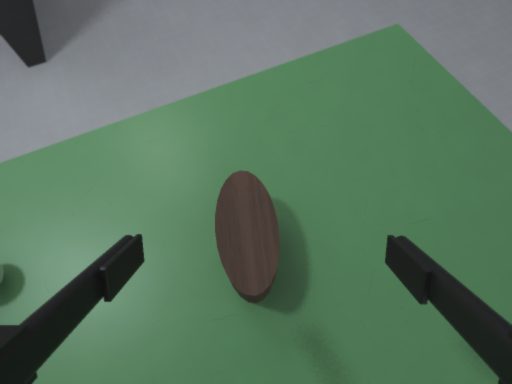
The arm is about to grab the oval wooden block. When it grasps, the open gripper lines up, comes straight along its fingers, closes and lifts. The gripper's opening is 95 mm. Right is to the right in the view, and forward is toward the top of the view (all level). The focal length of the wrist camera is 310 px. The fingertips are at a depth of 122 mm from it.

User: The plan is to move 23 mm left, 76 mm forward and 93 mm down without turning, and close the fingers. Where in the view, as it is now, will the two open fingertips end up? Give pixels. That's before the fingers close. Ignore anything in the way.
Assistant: (171, 186) and (294, 186)

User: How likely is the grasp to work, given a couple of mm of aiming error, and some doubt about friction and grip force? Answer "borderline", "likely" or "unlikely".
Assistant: borderline

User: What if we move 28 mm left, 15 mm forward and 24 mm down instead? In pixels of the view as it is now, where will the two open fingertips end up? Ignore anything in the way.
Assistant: (108, 232) and (303, 233)

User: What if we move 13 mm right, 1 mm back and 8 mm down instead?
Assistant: (179, 255) and (409, 256)

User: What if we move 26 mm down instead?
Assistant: (162, 263) and (366, 264)

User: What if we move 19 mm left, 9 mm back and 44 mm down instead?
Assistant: (134, 289) and (321, 291)
